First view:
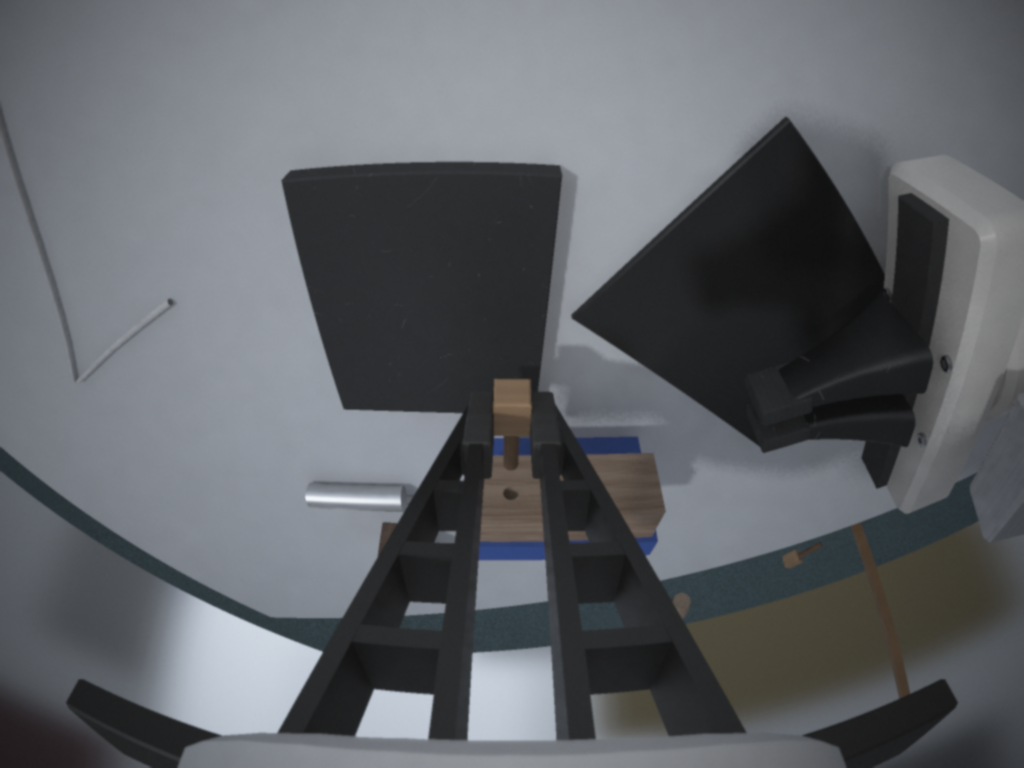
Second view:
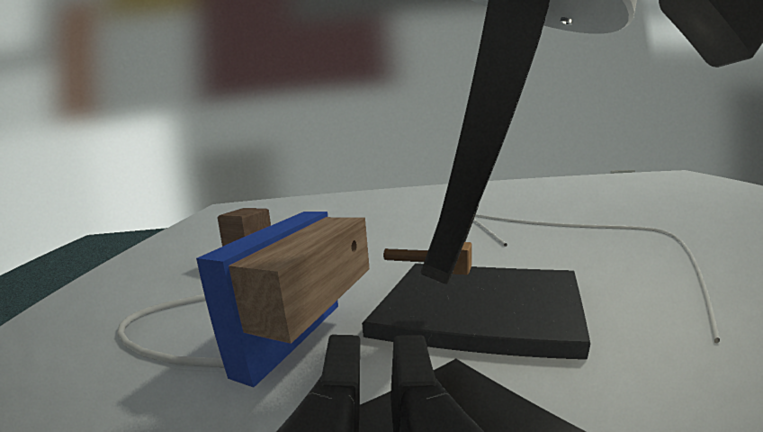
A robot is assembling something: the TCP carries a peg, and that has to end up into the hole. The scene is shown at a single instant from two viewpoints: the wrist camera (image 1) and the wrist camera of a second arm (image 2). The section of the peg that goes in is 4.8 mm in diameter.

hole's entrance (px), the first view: [510, 493]
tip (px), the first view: [510, 464]
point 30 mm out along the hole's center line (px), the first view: [510, 441]
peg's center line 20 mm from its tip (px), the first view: [511, 425]
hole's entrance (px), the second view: [354, 246]
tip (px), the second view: [385, 254]
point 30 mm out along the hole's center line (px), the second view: [423, 249]
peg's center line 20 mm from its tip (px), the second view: [433, 256]
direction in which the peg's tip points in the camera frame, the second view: [-0.92, -0.01, 0.39]
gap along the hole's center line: 13.9 mm
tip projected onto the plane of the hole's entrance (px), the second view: [354, 252]
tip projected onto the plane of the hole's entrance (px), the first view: [510, 486]
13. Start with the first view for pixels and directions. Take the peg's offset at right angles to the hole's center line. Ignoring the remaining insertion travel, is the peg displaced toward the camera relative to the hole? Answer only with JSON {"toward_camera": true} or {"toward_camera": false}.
{"toward_camera": false}
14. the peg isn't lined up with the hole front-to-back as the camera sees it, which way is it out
back, away from the camera
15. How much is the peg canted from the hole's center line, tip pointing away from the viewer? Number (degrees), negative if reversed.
0
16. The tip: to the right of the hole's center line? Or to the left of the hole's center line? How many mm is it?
0.0 mm
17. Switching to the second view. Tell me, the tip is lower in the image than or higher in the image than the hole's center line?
lower
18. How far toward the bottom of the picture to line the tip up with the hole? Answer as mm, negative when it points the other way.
-2.6
